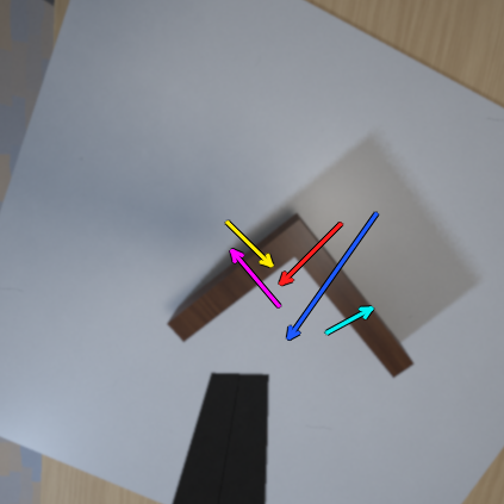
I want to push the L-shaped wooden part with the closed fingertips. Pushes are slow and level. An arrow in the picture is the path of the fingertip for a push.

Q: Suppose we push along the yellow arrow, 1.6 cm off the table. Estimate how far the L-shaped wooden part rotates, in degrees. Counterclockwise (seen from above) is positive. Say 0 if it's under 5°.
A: 0
